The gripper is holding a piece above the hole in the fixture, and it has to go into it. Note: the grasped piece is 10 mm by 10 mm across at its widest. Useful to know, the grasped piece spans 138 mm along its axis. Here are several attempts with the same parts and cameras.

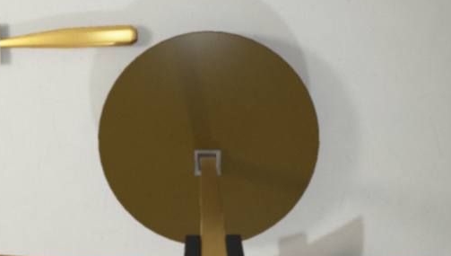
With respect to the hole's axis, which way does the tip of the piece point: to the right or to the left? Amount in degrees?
0.0°
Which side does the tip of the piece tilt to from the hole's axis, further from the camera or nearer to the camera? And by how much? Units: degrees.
0.0°
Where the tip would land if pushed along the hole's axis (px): (207, 162)
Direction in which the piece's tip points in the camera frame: [0.11, -0.33, 0.94]

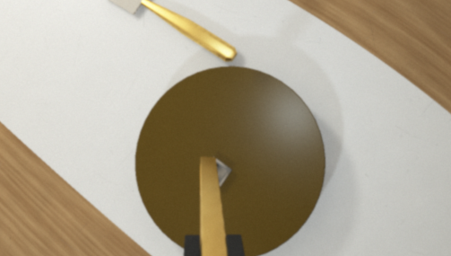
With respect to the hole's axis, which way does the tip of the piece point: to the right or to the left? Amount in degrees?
12.8° left
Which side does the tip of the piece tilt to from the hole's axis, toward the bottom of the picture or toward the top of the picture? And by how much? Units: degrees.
20.2° up
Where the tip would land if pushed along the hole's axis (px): (220, 166)
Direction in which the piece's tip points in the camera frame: [0.11, -0.33, 0.94]

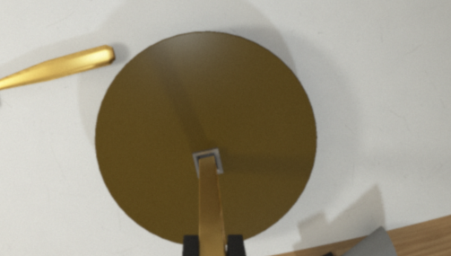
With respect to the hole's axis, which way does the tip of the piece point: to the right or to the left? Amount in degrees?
0.0°
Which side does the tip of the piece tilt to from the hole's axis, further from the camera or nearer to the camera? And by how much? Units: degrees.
0.0°
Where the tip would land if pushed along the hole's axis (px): (208, 163)
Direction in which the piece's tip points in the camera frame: [0.11, -0.33, 0.94]

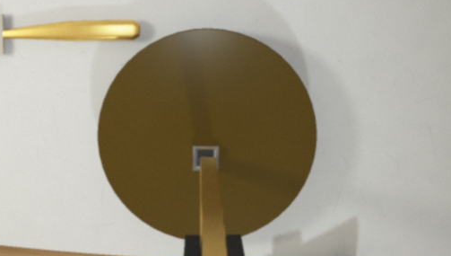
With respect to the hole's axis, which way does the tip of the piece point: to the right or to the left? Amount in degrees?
0.0°
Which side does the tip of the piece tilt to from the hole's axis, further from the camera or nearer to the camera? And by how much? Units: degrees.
0.0°
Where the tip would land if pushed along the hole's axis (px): (207, 161)
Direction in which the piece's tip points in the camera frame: [0.11, -0.33, 0.94]

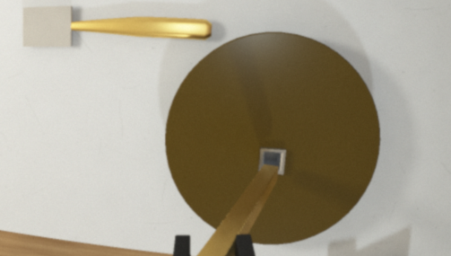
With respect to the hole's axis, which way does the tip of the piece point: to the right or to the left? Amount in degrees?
13.3° right
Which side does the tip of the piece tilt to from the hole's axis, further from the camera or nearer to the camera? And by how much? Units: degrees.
5.6° further
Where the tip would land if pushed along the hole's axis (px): (268, 166)
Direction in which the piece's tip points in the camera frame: [0.44, -0.28, 0.85]

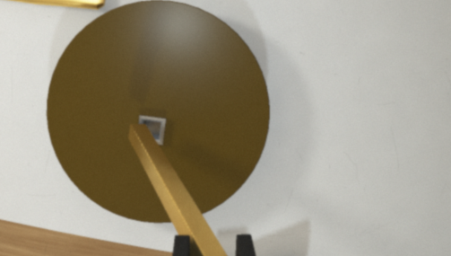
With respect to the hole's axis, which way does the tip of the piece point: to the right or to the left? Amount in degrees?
21.3° left
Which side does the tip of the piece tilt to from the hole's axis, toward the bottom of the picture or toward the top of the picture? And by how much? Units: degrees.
18.2° up
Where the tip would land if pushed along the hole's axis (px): (139, 128)
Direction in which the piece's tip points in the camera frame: [-0.27, -0.52, 0.81]

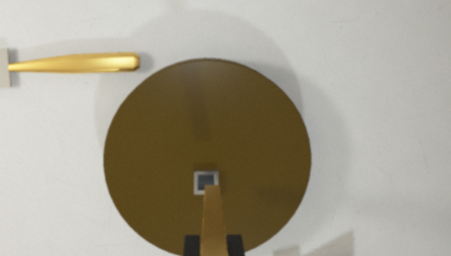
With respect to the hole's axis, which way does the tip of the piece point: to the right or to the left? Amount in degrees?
0.8° right
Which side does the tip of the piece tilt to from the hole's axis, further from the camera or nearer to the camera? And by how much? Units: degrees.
10.1° further
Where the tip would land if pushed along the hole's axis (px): (211, 182)
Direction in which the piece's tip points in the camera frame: [0.14, -0.17, 0.98]

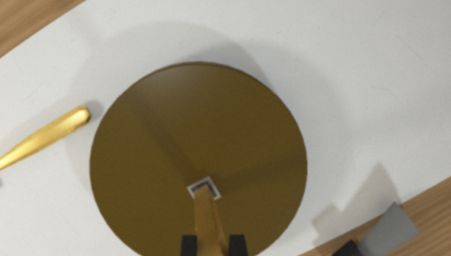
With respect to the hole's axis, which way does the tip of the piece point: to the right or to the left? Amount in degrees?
1.6° left
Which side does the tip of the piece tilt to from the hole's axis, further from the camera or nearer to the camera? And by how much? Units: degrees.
10.7° further
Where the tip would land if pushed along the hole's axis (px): (203, 192)
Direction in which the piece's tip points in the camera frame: [0.10, -0.15, 0.98]
